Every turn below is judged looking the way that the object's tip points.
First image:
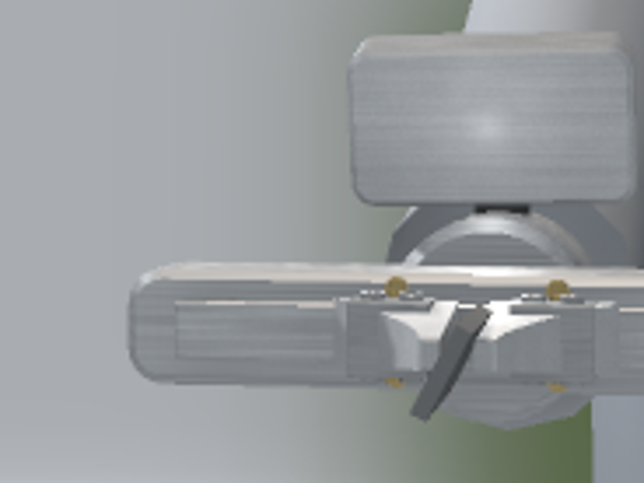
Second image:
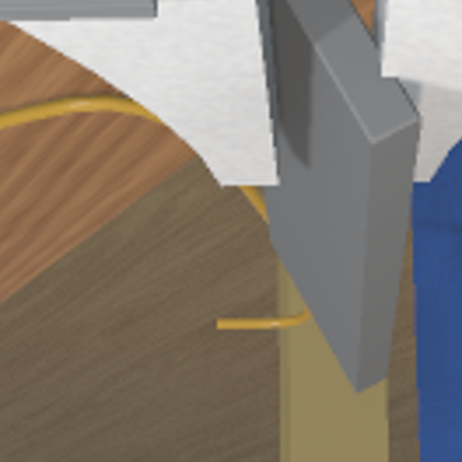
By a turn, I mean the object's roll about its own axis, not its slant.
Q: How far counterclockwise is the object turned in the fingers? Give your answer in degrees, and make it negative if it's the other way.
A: 27.5
